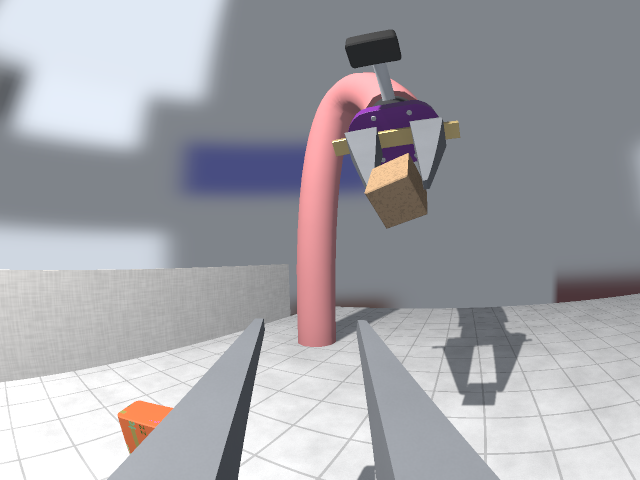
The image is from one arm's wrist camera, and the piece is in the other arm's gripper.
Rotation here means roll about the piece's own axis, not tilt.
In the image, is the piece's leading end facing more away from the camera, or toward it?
toward
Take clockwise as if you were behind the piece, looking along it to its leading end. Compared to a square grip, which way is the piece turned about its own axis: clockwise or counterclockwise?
clockwise
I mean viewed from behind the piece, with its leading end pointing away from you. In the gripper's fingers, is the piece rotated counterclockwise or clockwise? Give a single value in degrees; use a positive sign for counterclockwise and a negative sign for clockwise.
-18
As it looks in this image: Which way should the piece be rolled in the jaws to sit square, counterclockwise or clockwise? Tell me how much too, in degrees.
clockwise, 18°
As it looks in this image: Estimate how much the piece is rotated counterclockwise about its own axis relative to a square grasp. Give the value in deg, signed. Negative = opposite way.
18
